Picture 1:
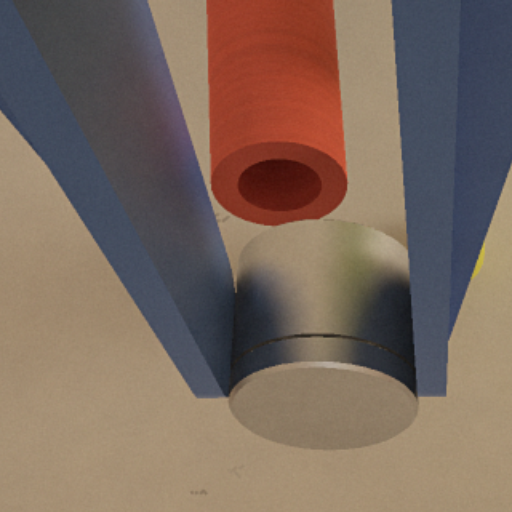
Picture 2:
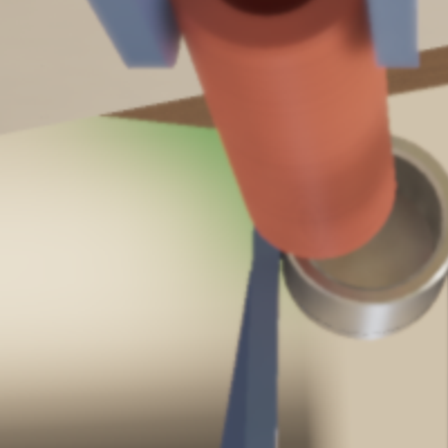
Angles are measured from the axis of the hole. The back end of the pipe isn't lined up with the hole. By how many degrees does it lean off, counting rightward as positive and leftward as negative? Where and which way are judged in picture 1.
-5°

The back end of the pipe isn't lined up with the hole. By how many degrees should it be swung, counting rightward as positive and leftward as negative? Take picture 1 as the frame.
+5°

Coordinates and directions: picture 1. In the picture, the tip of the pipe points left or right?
right

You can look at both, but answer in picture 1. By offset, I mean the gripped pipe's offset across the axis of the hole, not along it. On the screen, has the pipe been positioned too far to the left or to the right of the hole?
It has been positioned too far to the left.

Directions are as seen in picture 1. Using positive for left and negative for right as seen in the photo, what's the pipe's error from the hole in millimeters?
+8 mm

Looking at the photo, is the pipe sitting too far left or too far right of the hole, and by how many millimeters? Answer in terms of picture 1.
Too far left, 8 mm
